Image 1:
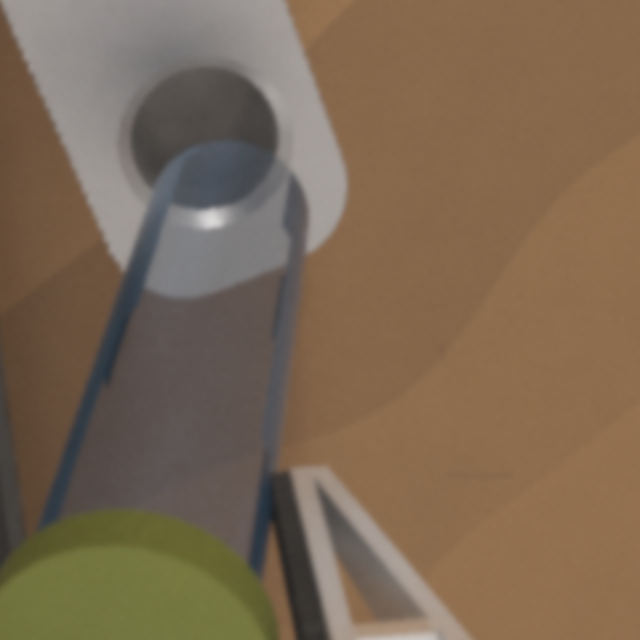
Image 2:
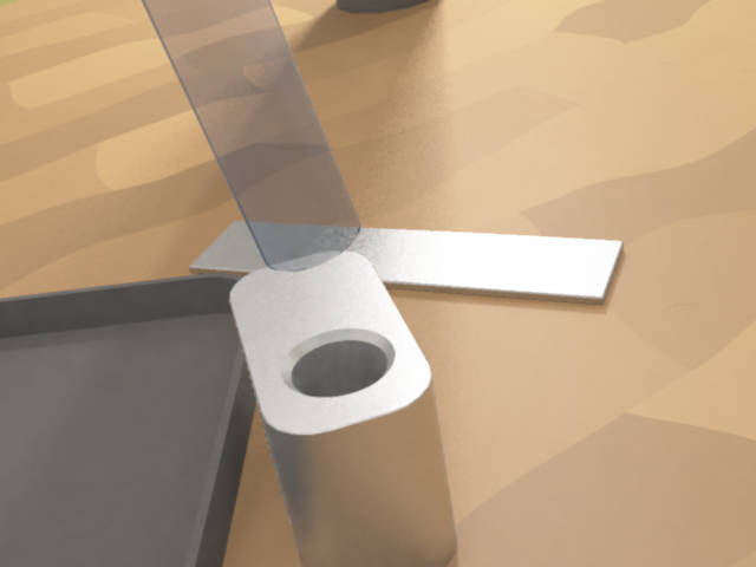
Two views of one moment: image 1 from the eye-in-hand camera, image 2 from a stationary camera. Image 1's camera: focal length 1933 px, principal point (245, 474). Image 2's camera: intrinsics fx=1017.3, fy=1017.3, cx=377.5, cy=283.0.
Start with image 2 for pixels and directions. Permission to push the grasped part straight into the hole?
Not yet. Tilt the grasped part's rear end 10.7° right and 2.3° towards the camera, pivoting on its tip. Then guide it straight in.
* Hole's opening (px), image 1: (206, 144)
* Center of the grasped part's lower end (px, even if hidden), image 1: (229, 215)
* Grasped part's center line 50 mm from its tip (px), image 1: (192, 375)
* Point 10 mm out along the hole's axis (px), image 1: (213, 166)
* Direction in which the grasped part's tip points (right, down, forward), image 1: [0.08, -0.47, 0.88]
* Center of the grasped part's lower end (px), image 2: (314, 245)
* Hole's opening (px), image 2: (337, 361)
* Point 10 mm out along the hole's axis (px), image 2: (330, 324)
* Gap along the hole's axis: 30.1 mm
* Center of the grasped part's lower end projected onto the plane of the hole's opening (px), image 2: (338, 361)
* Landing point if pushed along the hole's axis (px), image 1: (207, 145)
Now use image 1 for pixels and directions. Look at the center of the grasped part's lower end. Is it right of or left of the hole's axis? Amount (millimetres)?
Right, 0.1 mm
